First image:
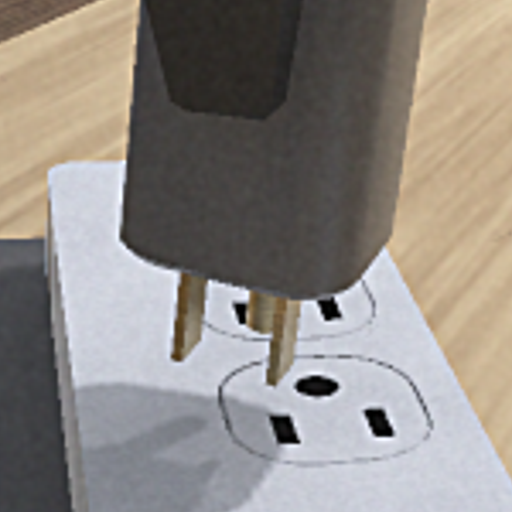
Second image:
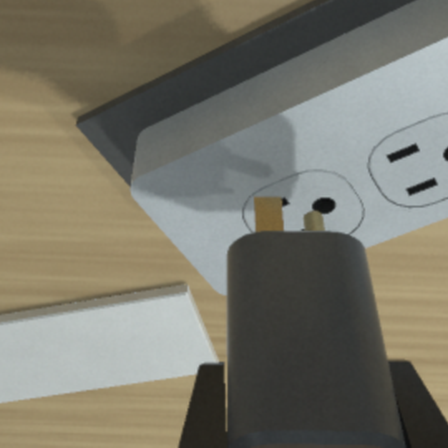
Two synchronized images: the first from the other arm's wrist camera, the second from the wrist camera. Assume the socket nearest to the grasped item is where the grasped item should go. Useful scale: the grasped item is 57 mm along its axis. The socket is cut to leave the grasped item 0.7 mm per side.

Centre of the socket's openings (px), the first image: (324, 406)
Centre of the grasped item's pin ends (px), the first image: (247, 346)
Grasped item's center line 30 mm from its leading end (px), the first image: (272, 137)
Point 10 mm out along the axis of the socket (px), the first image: (328, 340)
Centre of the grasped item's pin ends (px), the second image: (288, 216)
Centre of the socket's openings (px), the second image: (303, 214)
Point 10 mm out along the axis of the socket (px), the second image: (307, 244)
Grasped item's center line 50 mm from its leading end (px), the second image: (309, 436)
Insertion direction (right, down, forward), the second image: [0.00, -0.55, 0.84]
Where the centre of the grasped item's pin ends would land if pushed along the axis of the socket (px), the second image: (284, 187)
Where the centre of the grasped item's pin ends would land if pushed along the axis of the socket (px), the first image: (244, 412)

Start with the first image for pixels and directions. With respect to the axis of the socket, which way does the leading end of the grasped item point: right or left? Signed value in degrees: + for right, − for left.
-3.6

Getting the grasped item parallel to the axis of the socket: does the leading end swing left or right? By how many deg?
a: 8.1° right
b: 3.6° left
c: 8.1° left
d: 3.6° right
d

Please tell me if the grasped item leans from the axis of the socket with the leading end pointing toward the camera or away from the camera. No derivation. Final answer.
Away

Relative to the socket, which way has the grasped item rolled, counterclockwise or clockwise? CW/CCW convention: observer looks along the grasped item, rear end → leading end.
Clockwise

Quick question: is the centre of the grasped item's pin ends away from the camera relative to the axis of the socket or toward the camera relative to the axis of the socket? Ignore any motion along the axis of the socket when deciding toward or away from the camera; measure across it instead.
Toward

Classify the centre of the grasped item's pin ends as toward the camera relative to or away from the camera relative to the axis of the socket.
Toward

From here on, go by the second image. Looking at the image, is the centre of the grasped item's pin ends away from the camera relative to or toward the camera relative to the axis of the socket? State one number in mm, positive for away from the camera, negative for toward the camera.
-10.2

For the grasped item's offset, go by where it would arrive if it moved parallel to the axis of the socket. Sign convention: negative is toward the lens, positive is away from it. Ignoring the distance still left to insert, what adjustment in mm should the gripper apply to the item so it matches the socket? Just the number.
10.2
